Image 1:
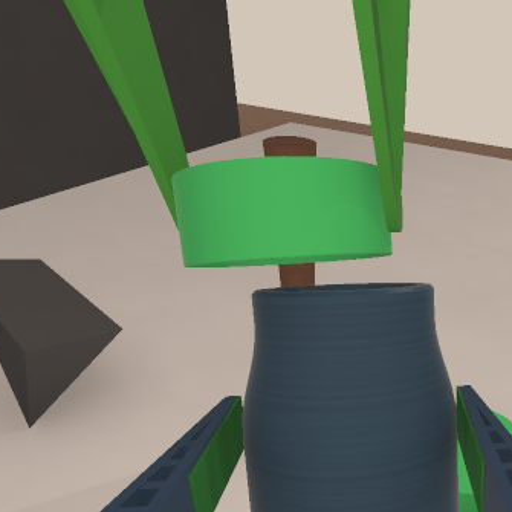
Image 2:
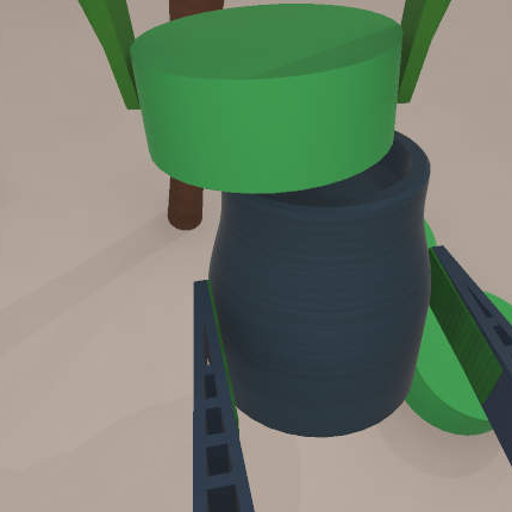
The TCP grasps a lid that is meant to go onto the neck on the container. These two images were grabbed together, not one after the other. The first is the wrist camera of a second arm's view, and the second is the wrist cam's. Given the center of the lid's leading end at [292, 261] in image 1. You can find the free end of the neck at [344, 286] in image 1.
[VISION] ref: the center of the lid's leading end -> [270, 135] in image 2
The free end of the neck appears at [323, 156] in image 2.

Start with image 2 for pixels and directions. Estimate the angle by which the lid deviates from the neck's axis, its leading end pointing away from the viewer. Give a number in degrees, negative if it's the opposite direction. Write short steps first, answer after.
Leading end at [270, 135]
20 mm back along its center line: [265, 42]
If it were straight, that would be at [268, 43]
The difference has a component of 0.2 px away from the viewer
At about 1.42 px/mm, that's 0.2 / 1.42 = 0.1 mm
Its tail end leans asin(0.1 / 20) = 0° that way
Answer: 0

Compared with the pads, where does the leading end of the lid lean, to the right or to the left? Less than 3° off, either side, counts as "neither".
neither

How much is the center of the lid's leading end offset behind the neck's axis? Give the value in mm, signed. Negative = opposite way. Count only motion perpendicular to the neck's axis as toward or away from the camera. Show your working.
Image 2: leading end at [270, 135], neck at [323, 156]
Image 1: leading end at [292, 261], neck at [344, 286]
Let g be the gap along the axis, d the offset away from image 2's camera, and s the offset to the right in image 2
s ≈ -12.6 mm
In image 2 it looks 4.2 mm out along the axis: 0.9 g + 0.43 d + 0.02 s = 4.2
In image 1 it looks 7.5 mm out along the axis: 1.0 g + 0.04 d - 0.01 s = 7.5
Solving: g = 7.6 mm, d = -5.5 mm
Answer: -5.5

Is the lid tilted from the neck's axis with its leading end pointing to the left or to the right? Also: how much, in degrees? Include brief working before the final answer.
Leading end at [270, 135]
20 mm back along its center line: [265, 42]
If it were straight, that would be at [268, 43]
The difference has a component of 3.5 px to the left
At about 4.85 px/mm, that's 3.5 / 4.85 = 0.7 mm
Its tail end leans asin(0.7 / 20) = 2° that way, so its leading end points to the right
Answer: right, 2°
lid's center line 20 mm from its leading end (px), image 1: [284, 185]
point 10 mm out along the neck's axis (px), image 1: [342, 250]
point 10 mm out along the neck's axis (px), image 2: [325, 115]
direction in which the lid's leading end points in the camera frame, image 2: [0.06, 0.78, 0.63]
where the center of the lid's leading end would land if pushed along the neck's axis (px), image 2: [270, 166]
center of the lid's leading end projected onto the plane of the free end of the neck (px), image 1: [294, 288]
